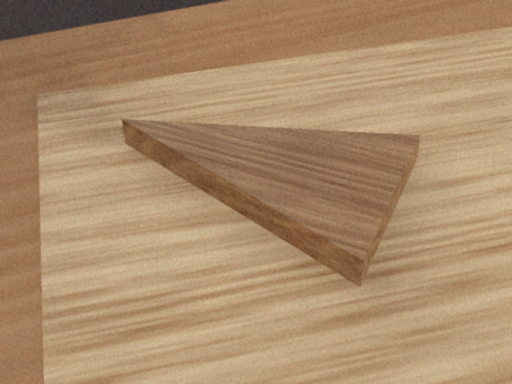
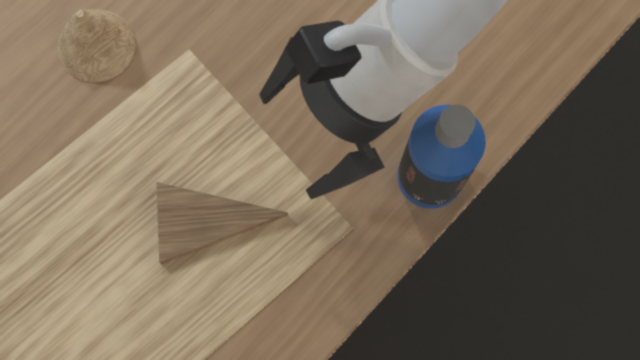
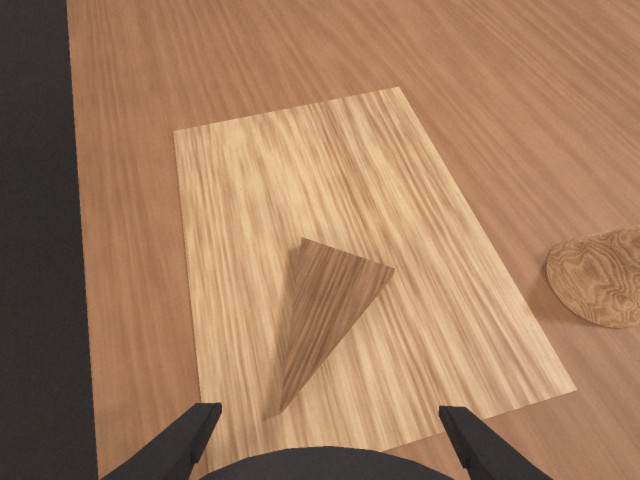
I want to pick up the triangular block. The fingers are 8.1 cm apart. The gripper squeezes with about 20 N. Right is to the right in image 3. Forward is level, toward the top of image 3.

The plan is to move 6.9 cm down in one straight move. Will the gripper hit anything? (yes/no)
no

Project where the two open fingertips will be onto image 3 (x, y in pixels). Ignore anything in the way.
[252, 428] and [407, 430]

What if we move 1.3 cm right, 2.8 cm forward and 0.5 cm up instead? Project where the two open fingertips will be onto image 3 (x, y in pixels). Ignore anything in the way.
[259, 329] and [462, 330]

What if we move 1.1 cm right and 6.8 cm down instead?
[274, 428] and [429, 430]

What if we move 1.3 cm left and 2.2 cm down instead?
[204, 415] and [395, 418]

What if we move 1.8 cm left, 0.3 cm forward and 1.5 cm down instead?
[187, 406] and [383, 408]
